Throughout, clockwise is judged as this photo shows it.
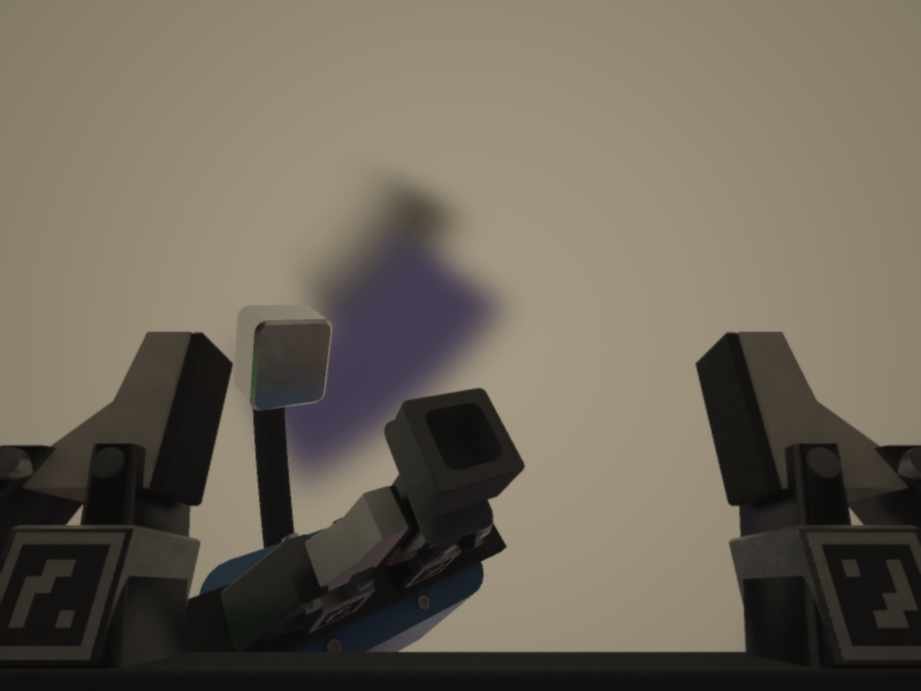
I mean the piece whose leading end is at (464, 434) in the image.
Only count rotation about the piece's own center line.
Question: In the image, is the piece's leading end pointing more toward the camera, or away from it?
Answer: toward

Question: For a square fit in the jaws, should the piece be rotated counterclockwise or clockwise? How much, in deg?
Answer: 4 degrees counterclockwise
